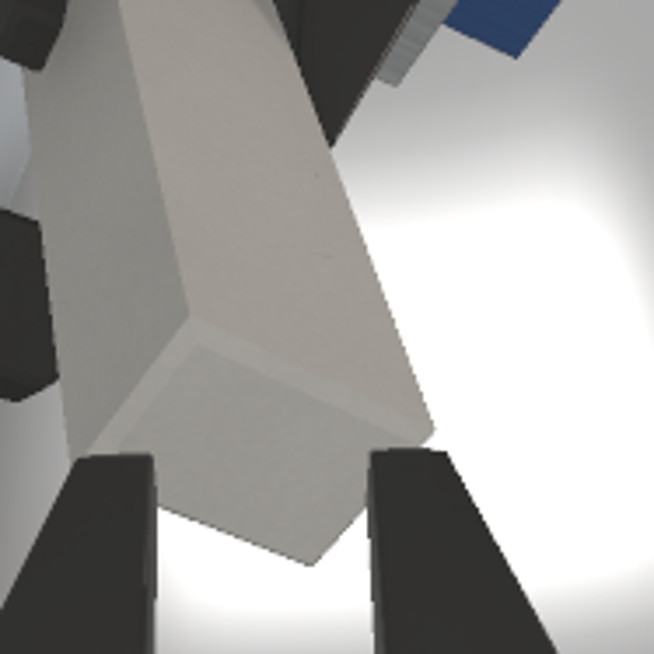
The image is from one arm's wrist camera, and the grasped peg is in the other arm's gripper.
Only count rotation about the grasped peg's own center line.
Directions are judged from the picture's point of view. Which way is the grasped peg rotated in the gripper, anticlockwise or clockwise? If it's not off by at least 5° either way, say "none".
Clockwise
